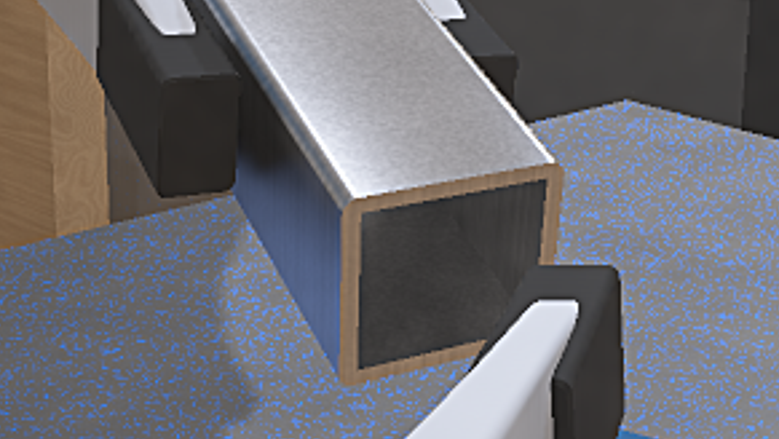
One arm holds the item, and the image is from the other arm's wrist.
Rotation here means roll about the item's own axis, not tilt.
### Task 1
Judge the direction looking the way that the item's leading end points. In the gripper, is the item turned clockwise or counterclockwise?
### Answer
clockwise
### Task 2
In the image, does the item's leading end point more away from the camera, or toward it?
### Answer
toward
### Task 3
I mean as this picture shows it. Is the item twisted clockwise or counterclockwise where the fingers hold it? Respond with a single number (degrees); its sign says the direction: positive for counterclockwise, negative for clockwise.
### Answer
4
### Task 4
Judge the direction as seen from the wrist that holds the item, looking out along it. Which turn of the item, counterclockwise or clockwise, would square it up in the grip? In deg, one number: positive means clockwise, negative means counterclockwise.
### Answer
-4
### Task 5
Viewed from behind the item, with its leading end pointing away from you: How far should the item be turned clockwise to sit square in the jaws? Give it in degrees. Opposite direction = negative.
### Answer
-4
